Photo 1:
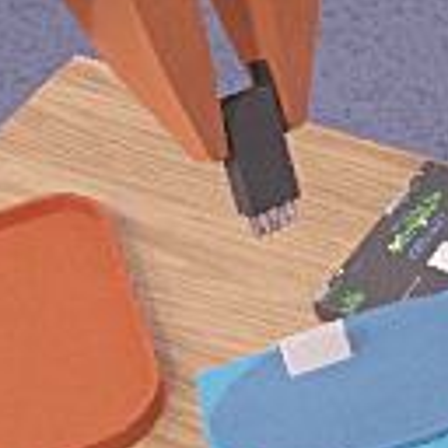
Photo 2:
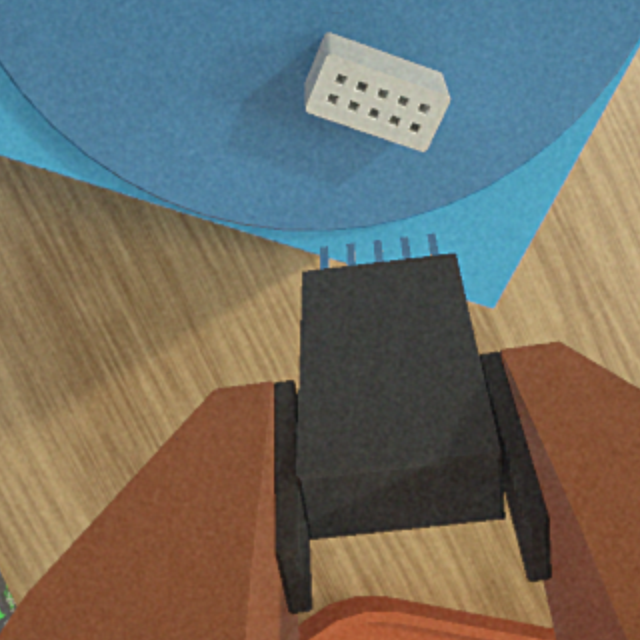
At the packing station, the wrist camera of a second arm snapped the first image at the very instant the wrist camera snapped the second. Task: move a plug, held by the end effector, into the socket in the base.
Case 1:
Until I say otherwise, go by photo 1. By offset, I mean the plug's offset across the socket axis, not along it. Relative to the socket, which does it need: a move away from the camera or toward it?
toward
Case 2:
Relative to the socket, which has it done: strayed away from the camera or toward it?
away
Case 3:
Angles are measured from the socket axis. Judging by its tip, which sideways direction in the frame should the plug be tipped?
Right
